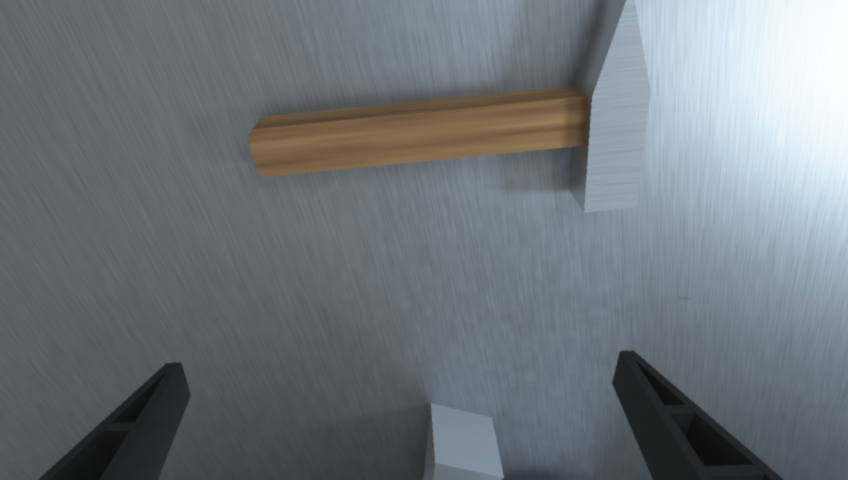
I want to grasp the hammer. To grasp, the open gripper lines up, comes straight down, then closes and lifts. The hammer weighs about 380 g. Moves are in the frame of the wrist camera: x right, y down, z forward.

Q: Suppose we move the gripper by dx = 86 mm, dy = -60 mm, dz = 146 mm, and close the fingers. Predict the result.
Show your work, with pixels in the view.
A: Open fingertips: (514, 167) and (687, 165)
Their height above the table: 14 mm
Way in: clear.
The fingers overlap it by 10 mm from their tips.
Width at the pads: 24 mm
Once gripped, the pads press on it head-on.
Weight: about 380 g
Center of mass: (590, 122), 22 mm horizontally from the middle of where it's gripped
The pads can hold that.
Answer: It's held firmly, and lifts cleanly.
